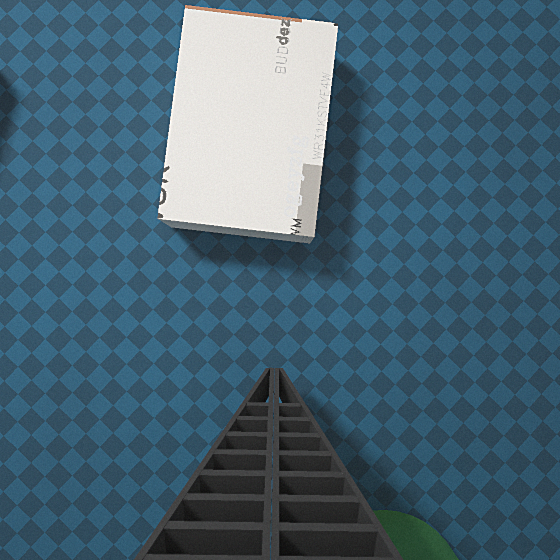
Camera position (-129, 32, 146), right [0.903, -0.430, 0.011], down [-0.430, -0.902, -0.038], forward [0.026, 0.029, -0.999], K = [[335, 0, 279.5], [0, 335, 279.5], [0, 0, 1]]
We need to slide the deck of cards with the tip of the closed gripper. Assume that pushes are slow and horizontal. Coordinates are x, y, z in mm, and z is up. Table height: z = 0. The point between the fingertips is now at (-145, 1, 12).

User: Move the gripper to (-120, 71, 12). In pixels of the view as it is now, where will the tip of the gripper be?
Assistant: (255, 196)

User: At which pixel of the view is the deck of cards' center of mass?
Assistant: (250, 130)

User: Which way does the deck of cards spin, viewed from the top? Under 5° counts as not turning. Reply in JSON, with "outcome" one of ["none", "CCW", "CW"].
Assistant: {"outcome": "none"}
